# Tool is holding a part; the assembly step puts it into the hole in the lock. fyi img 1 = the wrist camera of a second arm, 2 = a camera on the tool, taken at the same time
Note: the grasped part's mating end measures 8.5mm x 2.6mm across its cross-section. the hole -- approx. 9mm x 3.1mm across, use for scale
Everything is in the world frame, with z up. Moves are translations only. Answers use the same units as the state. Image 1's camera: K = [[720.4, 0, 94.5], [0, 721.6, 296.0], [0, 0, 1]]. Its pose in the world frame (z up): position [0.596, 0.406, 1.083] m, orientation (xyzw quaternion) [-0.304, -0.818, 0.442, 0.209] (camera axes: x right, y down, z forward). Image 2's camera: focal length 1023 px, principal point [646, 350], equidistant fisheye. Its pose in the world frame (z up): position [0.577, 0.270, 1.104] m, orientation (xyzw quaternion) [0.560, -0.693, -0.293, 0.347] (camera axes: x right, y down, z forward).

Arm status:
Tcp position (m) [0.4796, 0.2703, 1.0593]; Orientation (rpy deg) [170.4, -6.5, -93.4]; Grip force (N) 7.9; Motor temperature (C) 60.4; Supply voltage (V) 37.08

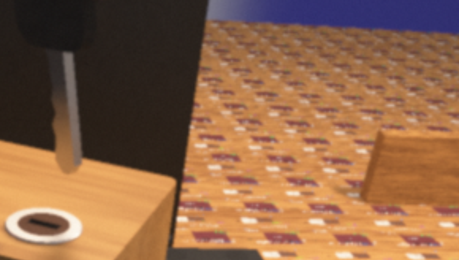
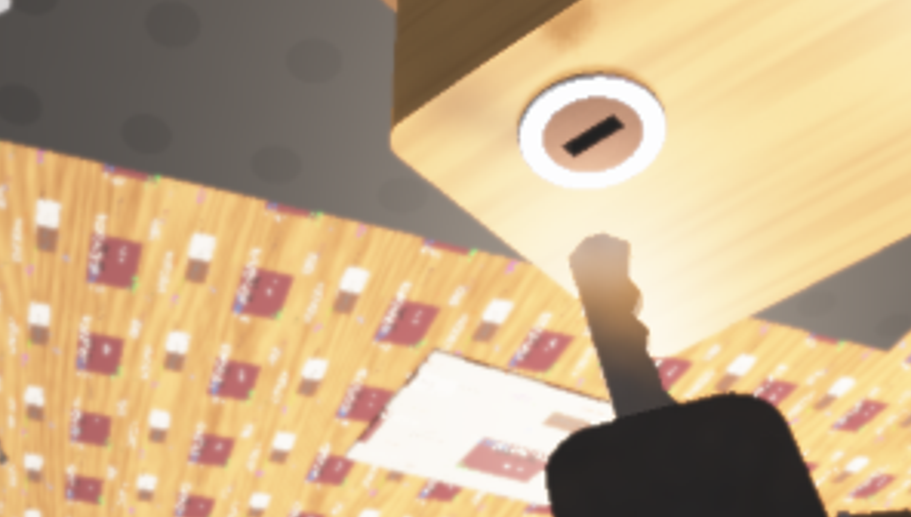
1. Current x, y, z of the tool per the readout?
[0.4796, 0.2703, 1.0593]

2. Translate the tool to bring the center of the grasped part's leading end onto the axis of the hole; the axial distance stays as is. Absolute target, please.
[0.4856, 0.2679, 1.0593]
